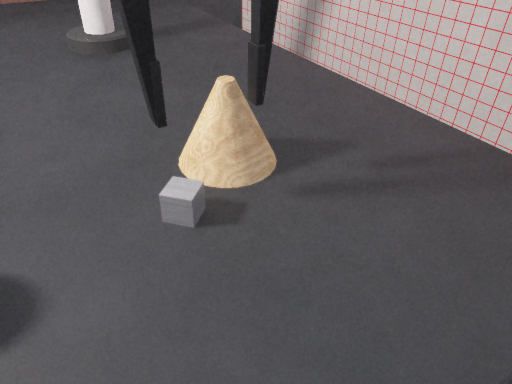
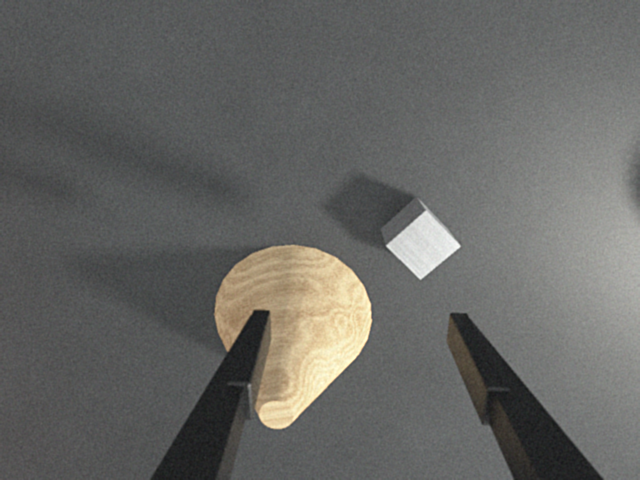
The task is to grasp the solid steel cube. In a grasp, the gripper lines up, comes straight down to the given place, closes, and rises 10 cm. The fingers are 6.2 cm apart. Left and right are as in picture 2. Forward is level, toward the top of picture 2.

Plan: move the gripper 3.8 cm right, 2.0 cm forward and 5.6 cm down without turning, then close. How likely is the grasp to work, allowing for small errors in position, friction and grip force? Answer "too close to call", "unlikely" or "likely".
too close to call

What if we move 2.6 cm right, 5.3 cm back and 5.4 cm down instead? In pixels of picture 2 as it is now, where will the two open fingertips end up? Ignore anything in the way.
(340, 360) and (462, 363)

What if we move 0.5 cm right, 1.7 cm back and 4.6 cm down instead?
(296, 304) and (430, 306)
